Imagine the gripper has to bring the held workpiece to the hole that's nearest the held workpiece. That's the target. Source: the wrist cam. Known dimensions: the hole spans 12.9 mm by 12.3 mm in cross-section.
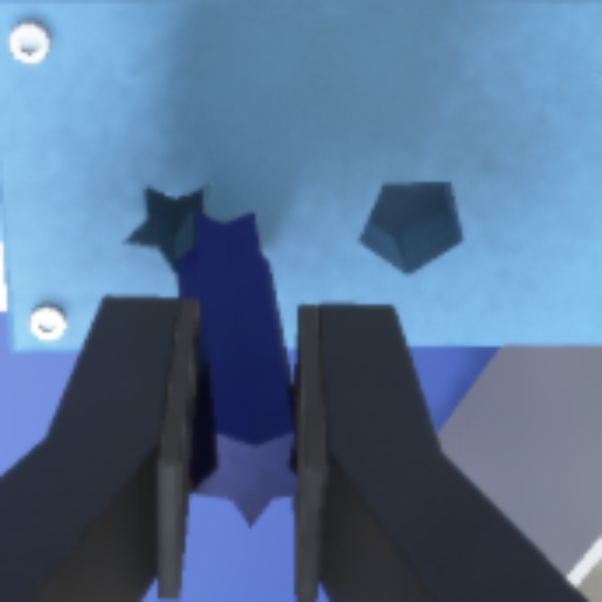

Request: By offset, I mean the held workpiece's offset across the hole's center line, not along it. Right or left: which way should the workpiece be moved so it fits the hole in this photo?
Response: left
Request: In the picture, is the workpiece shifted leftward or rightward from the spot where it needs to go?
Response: It's shifted rightward.
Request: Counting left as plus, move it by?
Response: 6 mm
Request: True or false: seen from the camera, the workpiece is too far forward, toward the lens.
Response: False
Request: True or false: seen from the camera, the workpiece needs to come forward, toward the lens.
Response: True
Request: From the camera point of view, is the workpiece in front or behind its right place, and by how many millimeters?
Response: Behind, 3 mm
